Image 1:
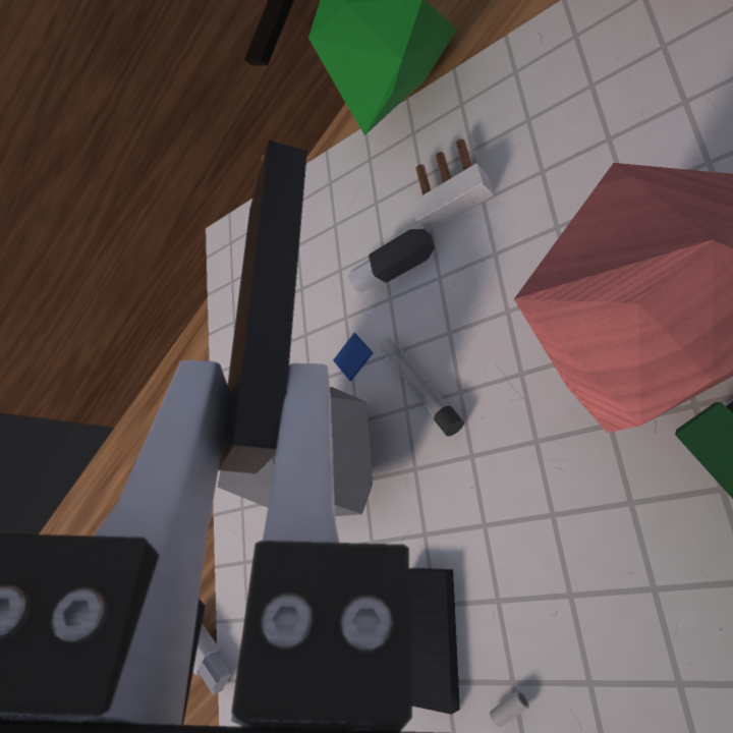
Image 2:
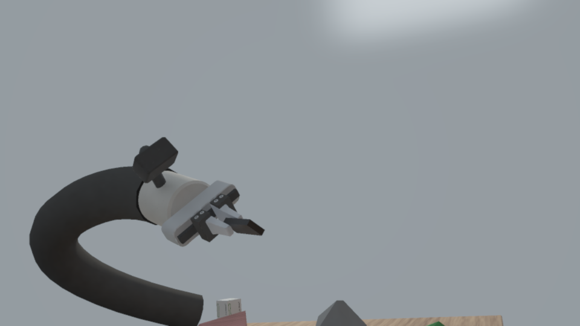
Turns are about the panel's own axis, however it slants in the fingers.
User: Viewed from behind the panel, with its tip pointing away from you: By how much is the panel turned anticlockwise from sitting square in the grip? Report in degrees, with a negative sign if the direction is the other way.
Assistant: -20
